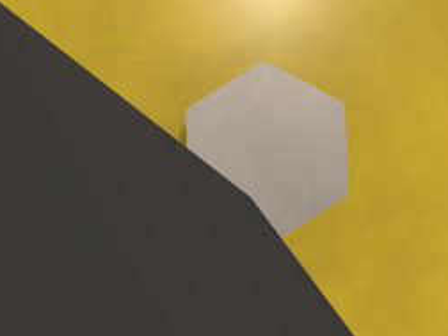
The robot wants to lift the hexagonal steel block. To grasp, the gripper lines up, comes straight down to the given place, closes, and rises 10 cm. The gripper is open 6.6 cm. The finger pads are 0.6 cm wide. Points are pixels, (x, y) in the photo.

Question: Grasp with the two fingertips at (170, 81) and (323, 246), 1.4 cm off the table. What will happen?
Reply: It's held firmly, and lifts cleanly.
